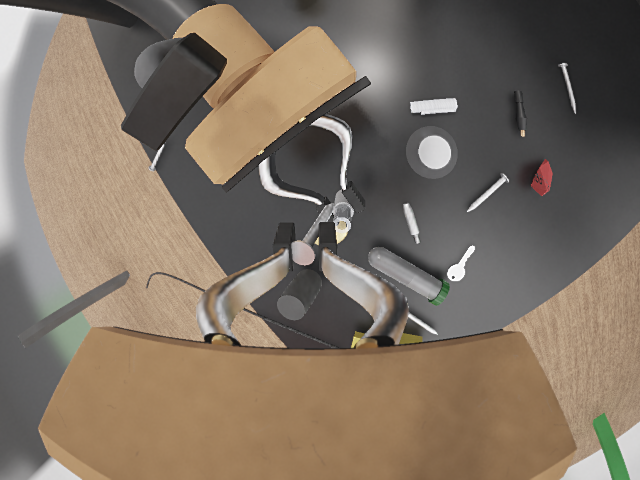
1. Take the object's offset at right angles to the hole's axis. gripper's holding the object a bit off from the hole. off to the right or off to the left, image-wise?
to the left
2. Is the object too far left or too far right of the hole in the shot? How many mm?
Left, 7.5 mm
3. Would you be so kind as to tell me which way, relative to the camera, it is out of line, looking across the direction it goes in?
Toward the camera
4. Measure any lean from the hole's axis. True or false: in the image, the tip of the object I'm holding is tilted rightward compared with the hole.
True
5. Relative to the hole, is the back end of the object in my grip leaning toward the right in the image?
No
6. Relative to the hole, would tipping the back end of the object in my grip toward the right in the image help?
Yes
